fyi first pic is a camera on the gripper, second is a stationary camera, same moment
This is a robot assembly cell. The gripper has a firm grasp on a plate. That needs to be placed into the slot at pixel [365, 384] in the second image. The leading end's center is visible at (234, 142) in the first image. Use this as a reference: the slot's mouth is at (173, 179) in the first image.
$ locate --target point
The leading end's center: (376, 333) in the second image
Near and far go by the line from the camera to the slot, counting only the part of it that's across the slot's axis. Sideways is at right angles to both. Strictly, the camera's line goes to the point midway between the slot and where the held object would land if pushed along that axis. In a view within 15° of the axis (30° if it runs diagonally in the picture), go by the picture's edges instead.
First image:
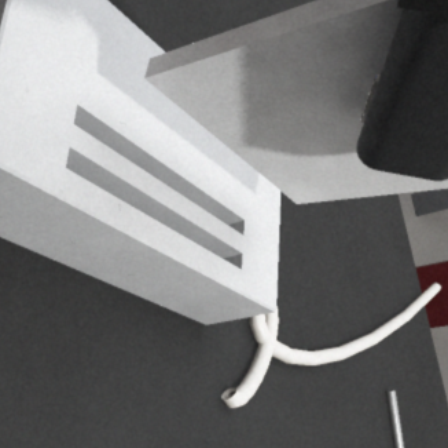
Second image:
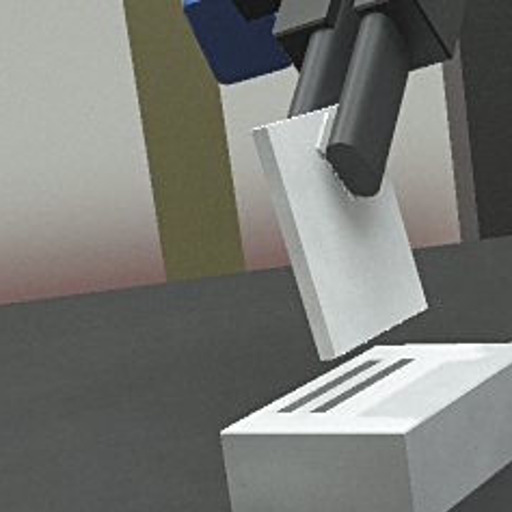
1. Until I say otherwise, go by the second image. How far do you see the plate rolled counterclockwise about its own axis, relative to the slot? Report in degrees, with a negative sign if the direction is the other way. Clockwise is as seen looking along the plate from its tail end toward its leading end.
0
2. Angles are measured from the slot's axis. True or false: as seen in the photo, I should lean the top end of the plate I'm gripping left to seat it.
False
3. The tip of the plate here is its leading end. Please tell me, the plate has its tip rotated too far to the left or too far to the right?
Too far to the right.
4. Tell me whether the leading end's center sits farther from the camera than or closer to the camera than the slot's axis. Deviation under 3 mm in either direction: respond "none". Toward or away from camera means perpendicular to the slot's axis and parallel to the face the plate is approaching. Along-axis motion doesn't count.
closer
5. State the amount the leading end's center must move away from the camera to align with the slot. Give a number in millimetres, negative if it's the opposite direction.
8
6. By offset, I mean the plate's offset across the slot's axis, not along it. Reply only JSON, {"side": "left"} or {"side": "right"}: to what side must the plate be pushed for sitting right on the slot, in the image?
{"side": "left"}
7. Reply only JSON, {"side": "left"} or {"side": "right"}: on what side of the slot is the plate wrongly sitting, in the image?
{"side": "right"}
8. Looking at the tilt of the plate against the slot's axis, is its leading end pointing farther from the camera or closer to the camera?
closer
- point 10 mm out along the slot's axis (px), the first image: (200, 169)
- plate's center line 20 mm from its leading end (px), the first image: (294, 130)
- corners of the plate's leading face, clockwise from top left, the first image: (149, 58), (299, 188), (296, 204), (143, 78)
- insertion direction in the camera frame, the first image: [-0.81, 0.16, 0.56]
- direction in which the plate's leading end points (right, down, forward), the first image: [-0.79, -0.01, 0.61]
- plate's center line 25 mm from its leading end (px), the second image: (354, 256)
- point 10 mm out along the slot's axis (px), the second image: (361, 353)
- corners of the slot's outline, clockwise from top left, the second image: (309, 412), (401, 358), (416, 358), (325, 412)
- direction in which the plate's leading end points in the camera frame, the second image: [0.28, 0.94, 0.21]
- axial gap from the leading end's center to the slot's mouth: 17 mm
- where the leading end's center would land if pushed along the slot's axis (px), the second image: (383, 387)
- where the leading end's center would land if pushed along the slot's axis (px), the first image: (186, 161)
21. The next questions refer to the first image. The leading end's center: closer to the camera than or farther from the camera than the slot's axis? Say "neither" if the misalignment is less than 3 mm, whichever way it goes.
farther
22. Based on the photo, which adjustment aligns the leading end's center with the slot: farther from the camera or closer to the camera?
closer
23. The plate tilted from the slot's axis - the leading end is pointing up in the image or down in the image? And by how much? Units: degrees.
8 degrees up
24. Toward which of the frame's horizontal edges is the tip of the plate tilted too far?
Toward the top edge
